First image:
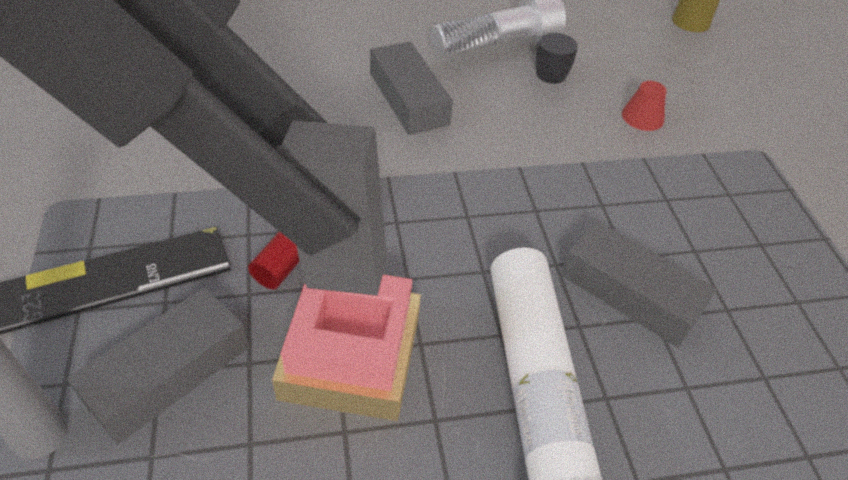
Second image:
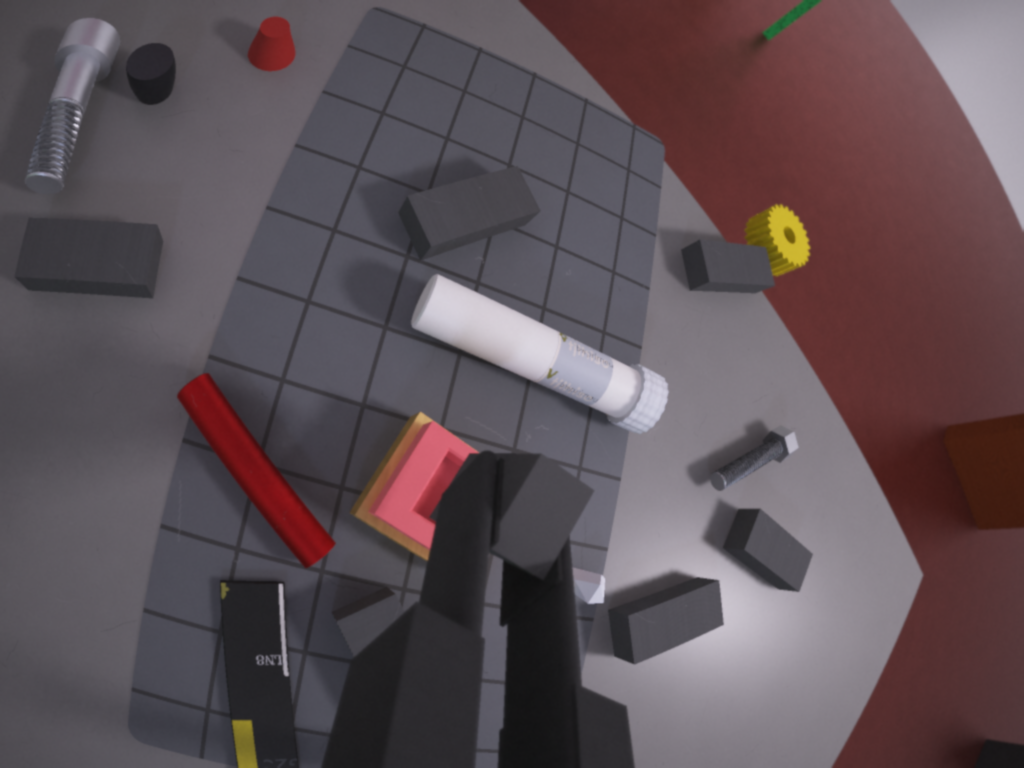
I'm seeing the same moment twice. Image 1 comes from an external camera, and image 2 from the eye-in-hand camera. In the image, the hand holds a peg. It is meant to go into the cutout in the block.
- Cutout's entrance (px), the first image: (353, 313)
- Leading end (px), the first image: (347, 273)
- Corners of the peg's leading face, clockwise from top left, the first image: (318, 252), (387, 259), (377, 296), (306, 288)
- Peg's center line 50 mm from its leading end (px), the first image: (331, 171)
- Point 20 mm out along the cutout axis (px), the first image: (353, 281)
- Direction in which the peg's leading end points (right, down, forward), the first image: [0.02, 0.68, 0.74]
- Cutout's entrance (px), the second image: (450, 493)
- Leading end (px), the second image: (470, 498)
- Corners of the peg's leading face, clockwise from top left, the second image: (469, 452), (509, 480), (470, 543), (428, 517)
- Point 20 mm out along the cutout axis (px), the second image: (468, 493)
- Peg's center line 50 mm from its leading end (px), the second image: (524, 512)
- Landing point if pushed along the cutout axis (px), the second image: (448, 497)
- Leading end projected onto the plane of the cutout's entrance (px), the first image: (348, 312)
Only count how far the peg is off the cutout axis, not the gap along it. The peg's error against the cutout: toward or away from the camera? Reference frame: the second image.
Toward
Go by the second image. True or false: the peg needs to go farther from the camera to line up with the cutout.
True
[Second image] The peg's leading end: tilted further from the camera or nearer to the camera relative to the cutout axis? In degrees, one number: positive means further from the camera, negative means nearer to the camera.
+3
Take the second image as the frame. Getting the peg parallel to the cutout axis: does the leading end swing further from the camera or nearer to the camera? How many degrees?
Nearer, 3 degrees
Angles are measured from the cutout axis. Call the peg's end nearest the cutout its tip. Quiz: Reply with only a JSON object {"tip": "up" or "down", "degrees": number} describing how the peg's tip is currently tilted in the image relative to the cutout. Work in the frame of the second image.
{"tip": "up", "degrees": 4}
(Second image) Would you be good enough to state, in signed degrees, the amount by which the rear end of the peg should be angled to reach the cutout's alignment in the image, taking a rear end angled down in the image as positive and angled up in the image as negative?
-4°
